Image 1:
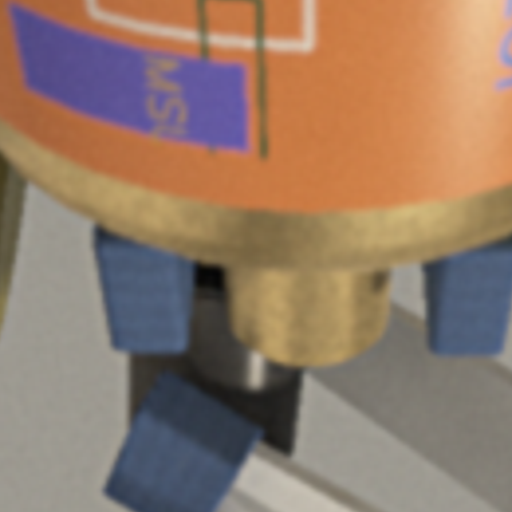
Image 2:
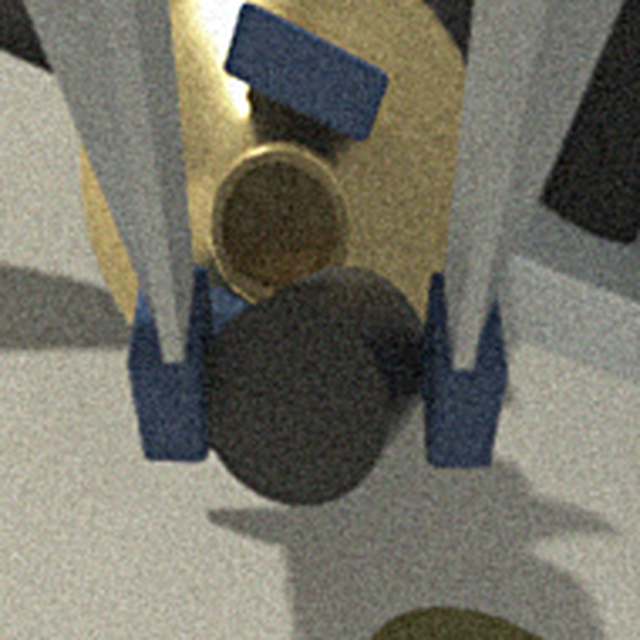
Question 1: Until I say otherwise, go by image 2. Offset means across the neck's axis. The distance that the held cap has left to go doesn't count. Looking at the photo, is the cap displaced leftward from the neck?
No
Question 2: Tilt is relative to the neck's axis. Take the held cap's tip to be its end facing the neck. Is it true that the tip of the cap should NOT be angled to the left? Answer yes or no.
no
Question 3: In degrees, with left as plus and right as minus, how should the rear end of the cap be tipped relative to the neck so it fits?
-16°
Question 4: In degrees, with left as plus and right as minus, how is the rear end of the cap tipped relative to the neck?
+16°
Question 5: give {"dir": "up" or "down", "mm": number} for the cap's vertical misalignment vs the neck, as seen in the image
{"dir": "down", "mm": 15}
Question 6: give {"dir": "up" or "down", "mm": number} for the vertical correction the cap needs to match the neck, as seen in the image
{"dir": "up", "mm": 15}
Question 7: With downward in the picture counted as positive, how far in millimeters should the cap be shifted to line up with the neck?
-15 mm
